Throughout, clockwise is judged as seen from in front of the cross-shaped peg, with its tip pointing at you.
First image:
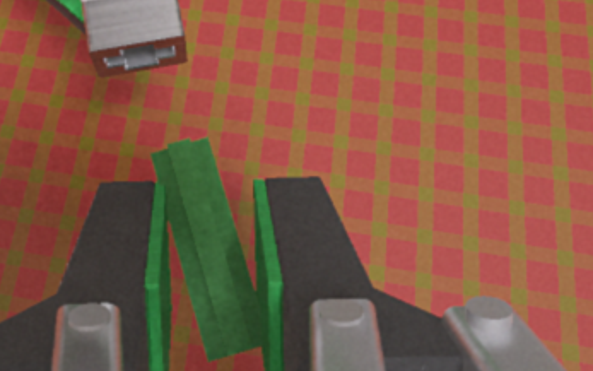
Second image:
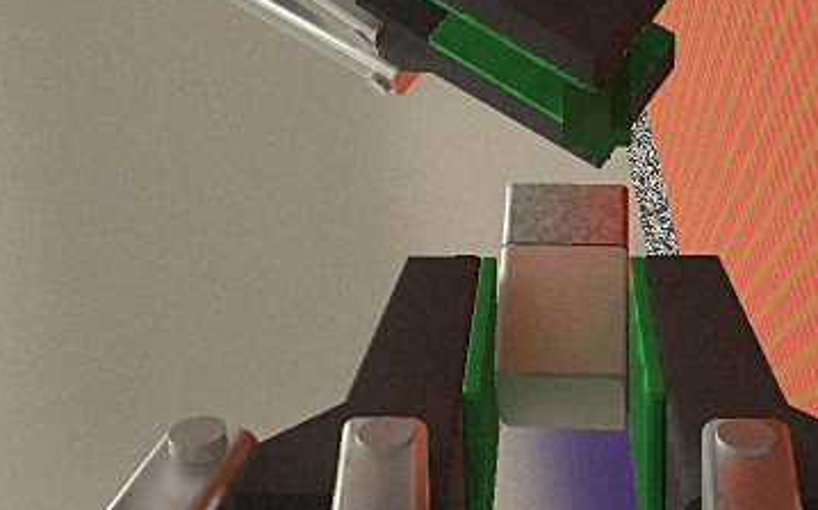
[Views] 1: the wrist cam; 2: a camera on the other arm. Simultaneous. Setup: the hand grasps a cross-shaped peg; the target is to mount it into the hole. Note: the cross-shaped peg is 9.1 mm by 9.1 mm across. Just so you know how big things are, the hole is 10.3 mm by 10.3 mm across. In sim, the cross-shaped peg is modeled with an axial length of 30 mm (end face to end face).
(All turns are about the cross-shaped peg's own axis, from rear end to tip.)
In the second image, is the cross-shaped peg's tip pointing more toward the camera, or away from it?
toward
